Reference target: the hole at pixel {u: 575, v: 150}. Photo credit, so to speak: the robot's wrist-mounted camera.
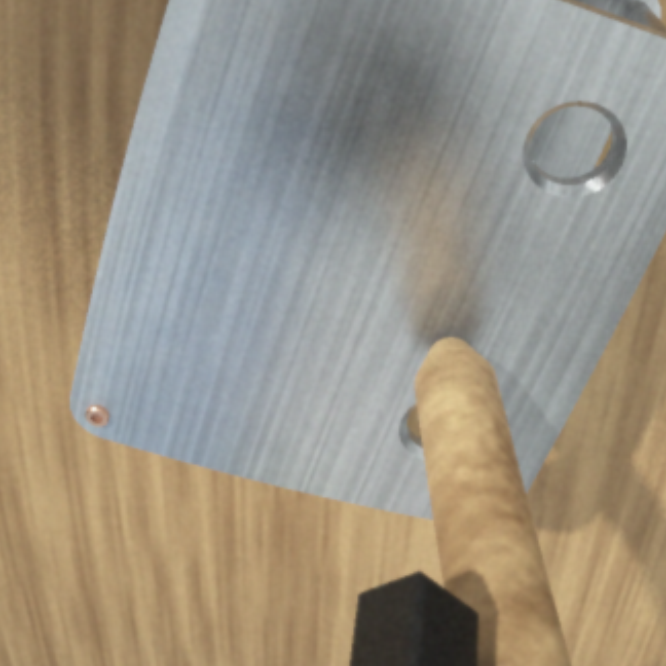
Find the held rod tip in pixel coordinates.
(449, 354)

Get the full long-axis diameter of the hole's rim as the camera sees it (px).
88 px

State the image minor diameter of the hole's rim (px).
77 px

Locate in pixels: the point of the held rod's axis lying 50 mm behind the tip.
(495, 580)

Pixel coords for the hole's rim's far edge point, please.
(583, 187)

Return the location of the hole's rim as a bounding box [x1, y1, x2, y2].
[532, 110, 617, 189]

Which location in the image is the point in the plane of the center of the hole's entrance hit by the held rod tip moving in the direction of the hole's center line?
(449, 349)

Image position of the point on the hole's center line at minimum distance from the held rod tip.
(577, 153)

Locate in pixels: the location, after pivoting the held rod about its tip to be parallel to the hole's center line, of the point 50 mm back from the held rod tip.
(486, 578)

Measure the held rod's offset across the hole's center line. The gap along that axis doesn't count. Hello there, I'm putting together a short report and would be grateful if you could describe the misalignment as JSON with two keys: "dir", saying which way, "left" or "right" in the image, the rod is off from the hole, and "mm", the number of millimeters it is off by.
{"dir": "left", "mm": 28}

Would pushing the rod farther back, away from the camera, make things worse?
Yes

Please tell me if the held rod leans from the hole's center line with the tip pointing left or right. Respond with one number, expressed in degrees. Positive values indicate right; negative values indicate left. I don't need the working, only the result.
-1
